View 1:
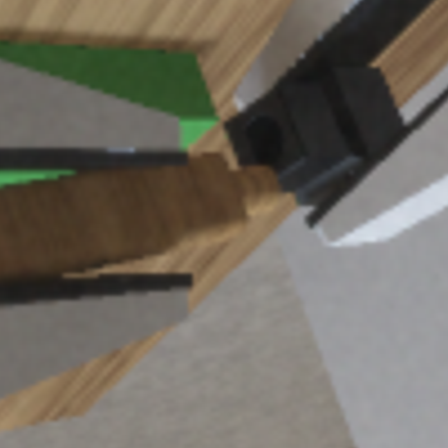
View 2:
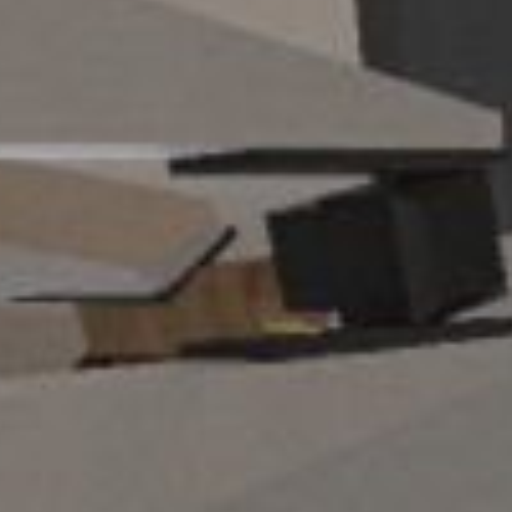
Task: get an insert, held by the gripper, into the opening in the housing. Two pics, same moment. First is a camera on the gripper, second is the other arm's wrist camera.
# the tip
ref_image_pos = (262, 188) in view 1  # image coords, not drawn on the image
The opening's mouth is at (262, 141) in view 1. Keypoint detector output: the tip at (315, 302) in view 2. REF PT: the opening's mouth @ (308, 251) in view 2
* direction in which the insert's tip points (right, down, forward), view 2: [0.64, -0.01, -0.77]

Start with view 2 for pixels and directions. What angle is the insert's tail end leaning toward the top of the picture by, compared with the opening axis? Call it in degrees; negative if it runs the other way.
-2

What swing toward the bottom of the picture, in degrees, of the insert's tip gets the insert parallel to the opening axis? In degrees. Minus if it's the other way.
2
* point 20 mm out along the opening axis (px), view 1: (156, 146)
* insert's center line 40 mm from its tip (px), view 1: (22, 233)
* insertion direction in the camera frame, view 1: [0.71, -0.11, 0.70]
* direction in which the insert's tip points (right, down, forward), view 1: [0.72, -0.18, 0.67]
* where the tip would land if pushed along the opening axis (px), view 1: (273, 187)

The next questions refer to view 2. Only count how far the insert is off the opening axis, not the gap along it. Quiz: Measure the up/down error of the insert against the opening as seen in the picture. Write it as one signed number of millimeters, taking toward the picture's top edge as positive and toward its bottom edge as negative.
-5.6 mm

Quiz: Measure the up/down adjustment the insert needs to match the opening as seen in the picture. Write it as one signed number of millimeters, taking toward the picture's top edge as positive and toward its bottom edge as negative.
+5.6 mm
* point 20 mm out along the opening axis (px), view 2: (199, 255)

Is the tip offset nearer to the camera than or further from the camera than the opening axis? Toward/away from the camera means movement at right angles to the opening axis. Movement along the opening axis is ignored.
further

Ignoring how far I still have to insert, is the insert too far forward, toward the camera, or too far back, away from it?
It's too far back.
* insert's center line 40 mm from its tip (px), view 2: (132, 313)

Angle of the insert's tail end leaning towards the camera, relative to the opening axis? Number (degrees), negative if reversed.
-4
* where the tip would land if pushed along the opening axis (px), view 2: (327, 302)
